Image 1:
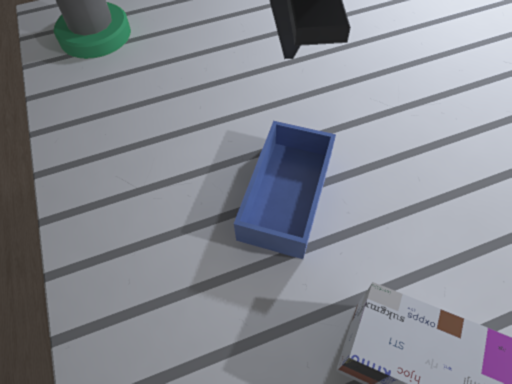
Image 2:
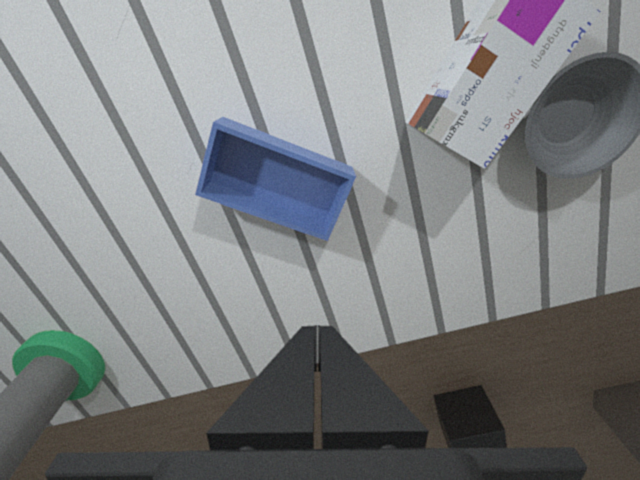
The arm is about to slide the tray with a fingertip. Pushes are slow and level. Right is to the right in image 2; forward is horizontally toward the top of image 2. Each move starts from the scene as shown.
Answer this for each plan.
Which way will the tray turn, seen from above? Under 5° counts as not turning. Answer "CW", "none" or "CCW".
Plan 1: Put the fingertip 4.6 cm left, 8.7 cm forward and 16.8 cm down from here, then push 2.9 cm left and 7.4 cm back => CCW
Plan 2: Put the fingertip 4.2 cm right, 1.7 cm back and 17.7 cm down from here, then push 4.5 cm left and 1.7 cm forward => none
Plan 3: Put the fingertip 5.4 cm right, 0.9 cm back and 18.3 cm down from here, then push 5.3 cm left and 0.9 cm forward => none
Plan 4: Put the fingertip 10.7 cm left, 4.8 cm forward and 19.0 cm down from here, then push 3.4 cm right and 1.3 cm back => none
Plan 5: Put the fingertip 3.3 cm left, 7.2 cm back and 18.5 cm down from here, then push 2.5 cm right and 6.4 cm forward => CCW
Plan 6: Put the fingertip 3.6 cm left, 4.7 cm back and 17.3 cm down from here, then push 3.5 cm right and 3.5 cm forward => CCW
